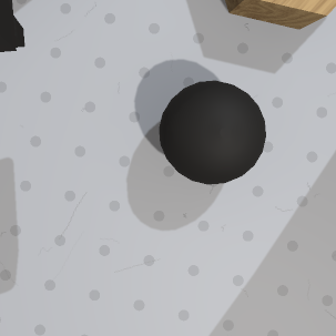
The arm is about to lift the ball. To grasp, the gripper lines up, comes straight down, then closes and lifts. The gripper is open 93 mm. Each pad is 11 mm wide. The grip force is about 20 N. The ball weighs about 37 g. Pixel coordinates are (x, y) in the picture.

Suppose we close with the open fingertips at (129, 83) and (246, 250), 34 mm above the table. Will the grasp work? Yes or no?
No
